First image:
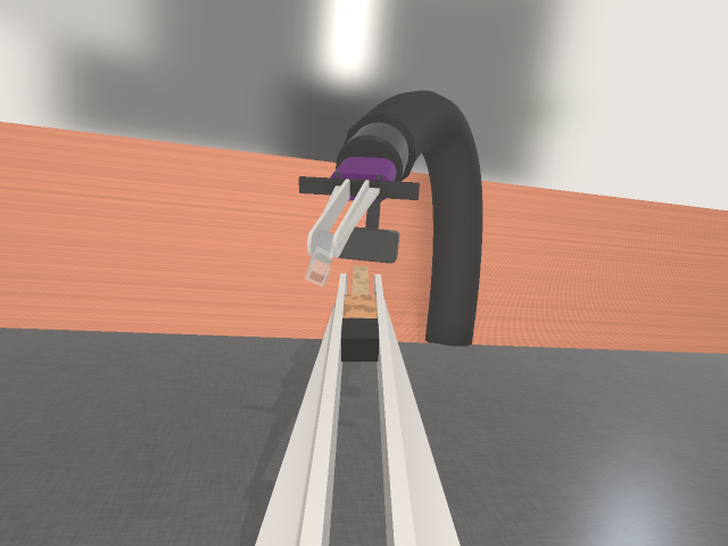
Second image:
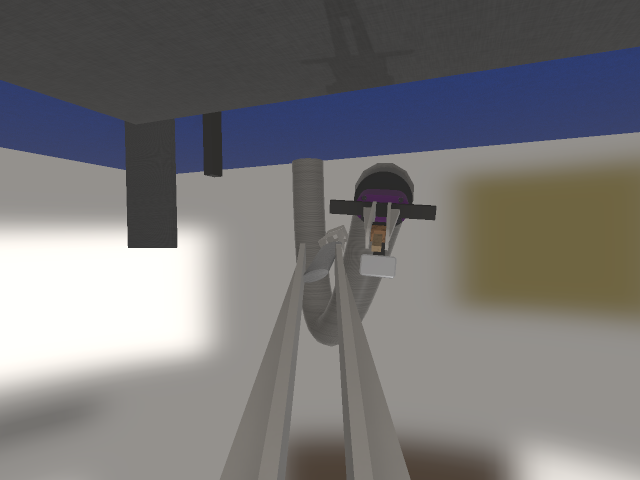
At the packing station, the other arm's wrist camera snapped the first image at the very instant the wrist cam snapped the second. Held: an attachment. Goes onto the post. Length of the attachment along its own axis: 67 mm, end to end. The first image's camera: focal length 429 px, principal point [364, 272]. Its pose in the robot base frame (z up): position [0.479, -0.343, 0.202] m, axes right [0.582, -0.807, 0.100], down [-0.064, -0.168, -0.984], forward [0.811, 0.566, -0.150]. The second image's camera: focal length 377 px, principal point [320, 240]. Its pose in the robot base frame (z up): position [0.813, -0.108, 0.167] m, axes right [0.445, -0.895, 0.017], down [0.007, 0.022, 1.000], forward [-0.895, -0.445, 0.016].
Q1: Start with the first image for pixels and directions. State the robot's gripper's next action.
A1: Twist the attachment 25° clockwise, as seen from its tail end. Move the attachment 18.6 mm right and 17.2 mm toward the camera. Then push it straight on.

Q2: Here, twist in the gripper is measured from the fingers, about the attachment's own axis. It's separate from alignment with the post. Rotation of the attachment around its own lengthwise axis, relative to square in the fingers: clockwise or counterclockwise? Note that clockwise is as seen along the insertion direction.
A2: counterclockwise
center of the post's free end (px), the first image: [360, 270]
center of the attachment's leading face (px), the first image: [316, 277]
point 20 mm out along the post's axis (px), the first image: [360, 253]
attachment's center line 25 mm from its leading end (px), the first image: [321, 258]
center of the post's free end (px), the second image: [376, 248]
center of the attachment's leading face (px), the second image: [338, 233]
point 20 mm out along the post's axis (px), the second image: [374, 258]
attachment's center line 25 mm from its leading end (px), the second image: [331, 246]
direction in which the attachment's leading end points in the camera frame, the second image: [0.18, -0.25, 0.95]
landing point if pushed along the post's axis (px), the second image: [343, 223]
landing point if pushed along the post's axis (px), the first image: [310, 301]

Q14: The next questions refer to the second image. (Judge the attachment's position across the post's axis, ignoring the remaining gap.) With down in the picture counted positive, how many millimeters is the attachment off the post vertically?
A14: -15.0 mm

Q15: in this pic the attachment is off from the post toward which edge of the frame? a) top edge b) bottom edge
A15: a

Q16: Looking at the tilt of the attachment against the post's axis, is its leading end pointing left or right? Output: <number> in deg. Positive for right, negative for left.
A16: 0
